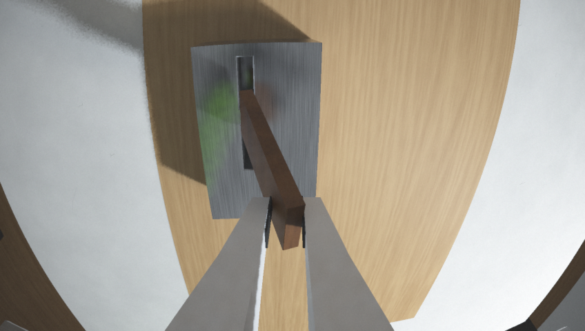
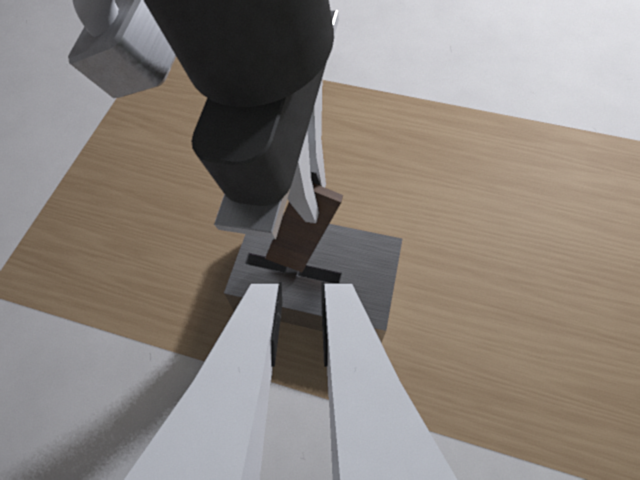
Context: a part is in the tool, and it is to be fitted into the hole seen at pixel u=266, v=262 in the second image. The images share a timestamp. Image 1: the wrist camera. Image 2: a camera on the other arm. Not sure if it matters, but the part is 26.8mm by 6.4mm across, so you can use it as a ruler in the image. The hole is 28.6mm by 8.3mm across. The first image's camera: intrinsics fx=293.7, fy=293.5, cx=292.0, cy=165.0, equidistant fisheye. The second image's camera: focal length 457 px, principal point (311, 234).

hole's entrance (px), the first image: (245, 83)
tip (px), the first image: (246, 112)
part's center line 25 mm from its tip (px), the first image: (257, 141)
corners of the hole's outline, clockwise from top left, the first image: (236, 57), (252, 56), (254, 108), (239, 109)
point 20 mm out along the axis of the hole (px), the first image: (243, 92)
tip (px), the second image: (284, 262)
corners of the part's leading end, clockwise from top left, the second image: (267, 251), (303, 265), (301, 272), (264, 258)
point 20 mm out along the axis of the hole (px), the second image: (263, 249)
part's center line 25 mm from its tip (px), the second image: (295, 240)
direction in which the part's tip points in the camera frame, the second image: [-0.31, 0.58, 0.75]
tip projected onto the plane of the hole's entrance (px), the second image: (285, 266)
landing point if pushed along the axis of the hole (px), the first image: (246, 107)
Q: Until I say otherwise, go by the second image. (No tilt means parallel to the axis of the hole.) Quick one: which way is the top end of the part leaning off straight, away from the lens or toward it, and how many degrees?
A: Away from the lens, 4°
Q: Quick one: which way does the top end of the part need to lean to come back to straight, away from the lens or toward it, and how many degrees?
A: Toward the lens, 4°
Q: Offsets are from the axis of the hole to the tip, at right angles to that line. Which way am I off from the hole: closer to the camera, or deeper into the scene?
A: Closer to the camera.
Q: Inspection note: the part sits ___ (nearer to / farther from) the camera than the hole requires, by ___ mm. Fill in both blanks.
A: Nearer to, 6.4 mm
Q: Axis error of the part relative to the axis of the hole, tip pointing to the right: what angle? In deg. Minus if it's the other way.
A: -21
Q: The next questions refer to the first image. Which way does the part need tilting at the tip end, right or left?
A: Right
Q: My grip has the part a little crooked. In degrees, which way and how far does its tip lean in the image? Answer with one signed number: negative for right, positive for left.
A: 13°
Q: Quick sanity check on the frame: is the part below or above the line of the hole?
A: Below
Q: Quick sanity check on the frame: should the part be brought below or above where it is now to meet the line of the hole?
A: Above
